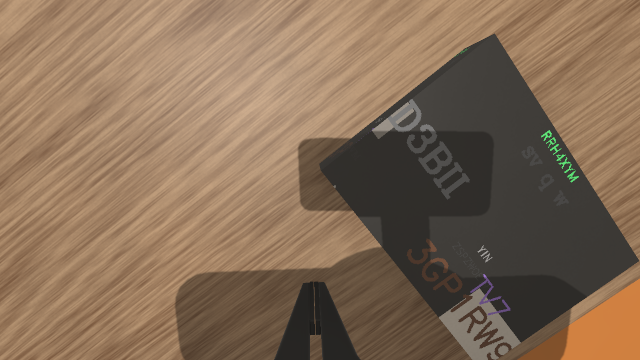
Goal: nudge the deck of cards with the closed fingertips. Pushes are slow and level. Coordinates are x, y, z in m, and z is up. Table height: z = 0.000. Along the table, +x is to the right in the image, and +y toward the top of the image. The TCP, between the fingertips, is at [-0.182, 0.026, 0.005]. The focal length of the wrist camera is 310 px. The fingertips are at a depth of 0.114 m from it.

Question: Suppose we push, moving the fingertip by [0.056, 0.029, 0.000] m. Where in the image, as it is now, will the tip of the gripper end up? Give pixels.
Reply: [469, 209]

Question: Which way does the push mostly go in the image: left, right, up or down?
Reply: right

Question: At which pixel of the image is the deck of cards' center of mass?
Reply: [472, 210]

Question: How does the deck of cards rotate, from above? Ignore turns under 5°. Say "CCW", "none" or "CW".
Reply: none
